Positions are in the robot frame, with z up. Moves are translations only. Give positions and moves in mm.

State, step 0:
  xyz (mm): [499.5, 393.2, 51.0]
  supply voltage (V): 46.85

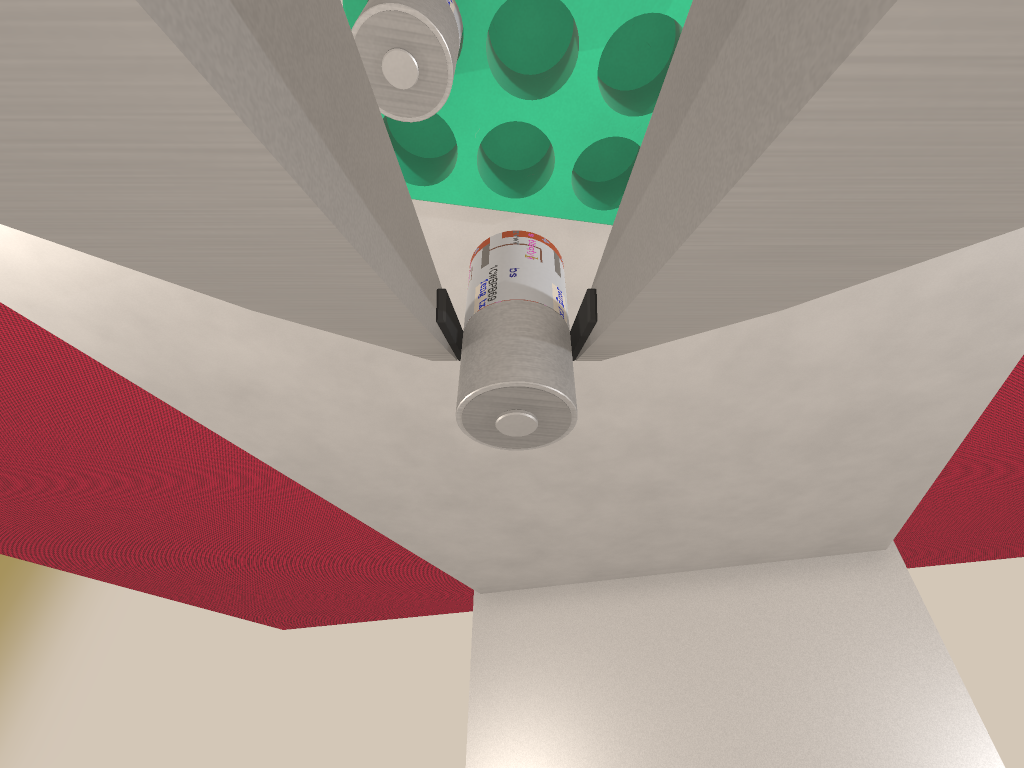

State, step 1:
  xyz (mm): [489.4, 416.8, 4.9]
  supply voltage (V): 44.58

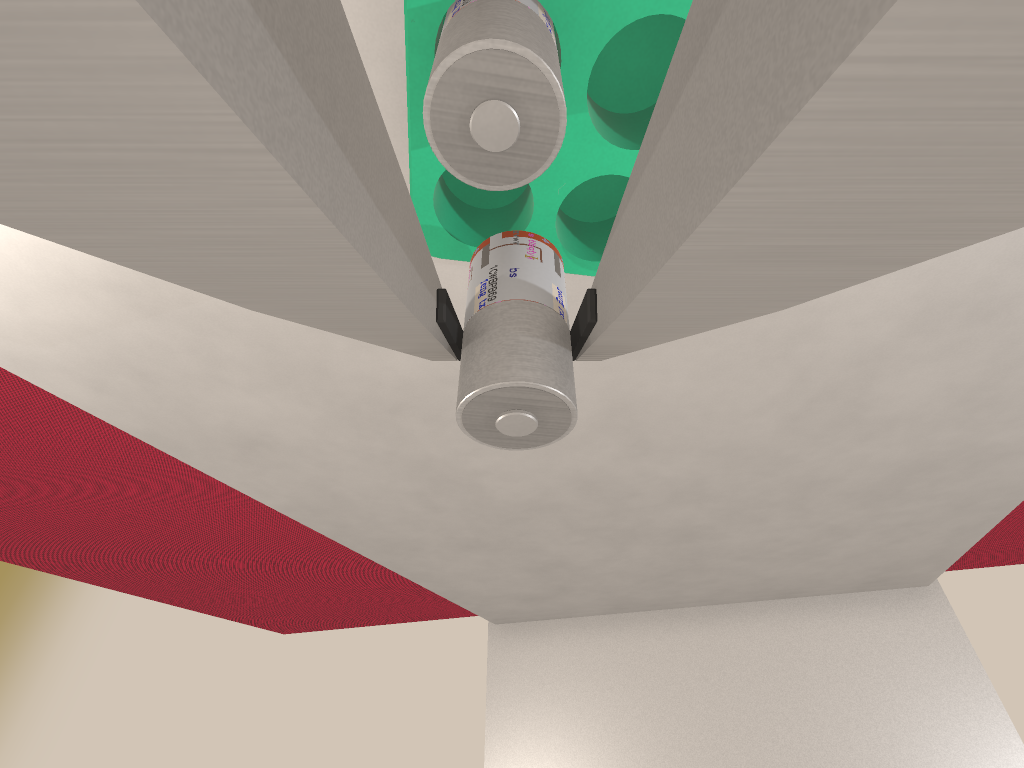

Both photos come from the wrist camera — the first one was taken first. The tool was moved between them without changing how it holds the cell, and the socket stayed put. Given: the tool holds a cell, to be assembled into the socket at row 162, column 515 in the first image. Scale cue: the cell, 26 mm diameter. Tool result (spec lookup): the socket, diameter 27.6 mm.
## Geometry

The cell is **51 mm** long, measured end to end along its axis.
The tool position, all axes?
[489.4, 416.8, 4.9]
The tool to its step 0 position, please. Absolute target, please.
[499.5, 393.2, 51.0]
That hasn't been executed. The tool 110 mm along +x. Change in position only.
[110.0, 0.0, 0.0]
